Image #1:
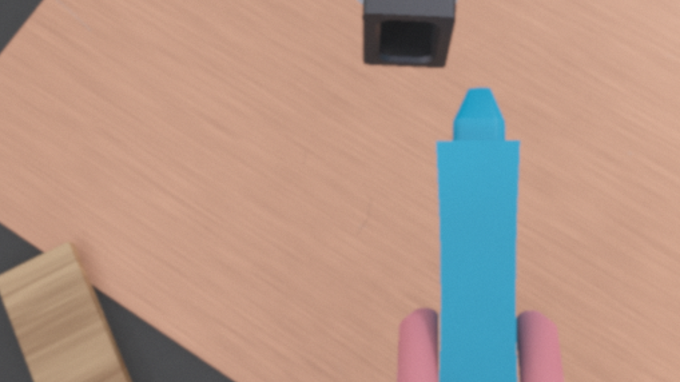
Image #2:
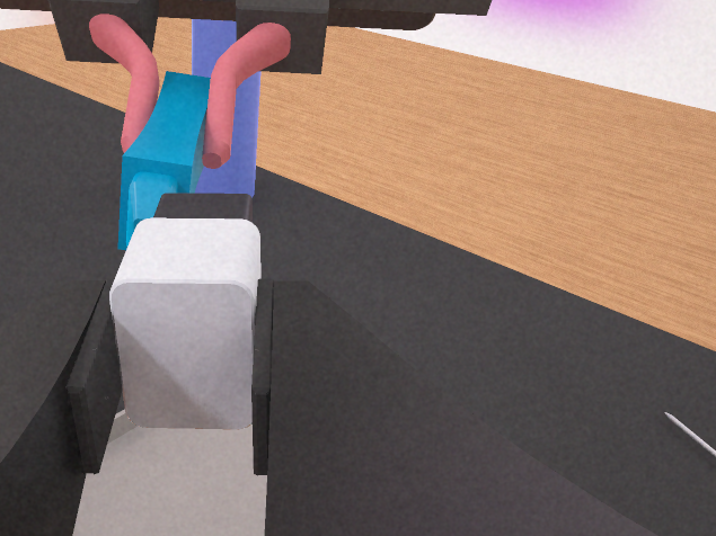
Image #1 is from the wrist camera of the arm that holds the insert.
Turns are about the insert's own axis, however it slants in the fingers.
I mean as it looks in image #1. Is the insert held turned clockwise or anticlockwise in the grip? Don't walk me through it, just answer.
Anticlockwise
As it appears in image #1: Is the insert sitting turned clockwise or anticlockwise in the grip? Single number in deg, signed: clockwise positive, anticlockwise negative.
-6
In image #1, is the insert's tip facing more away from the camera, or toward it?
Away
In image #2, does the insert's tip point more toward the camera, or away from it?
Toward
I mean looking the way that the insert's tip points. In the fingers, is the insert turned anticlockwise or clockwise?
Anticlockwise
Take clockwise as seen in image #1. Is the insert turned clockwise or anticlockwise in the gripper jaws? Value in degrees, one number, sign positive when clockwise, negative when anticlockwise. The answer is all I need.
-6
